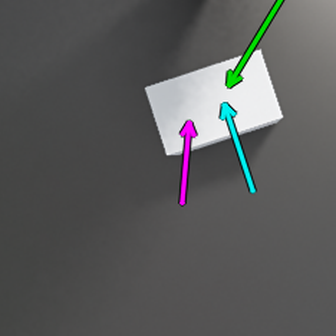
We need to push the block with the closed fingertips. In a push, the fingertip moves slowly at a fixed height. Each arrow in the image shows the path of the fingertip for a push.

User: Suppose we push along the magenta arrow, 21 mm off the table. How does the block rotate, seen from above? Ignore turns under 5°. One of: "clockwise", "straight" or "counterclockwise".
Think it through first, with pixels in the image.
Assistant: The push goes from [182, 203] to [189, 123].
In the image, it goes mostly up.
The center of mass is at [215, 106].
The push's line passes left of the center of mass.
Pushing up, left of the center of mass, turns it clockwise.
Answer: clockwise
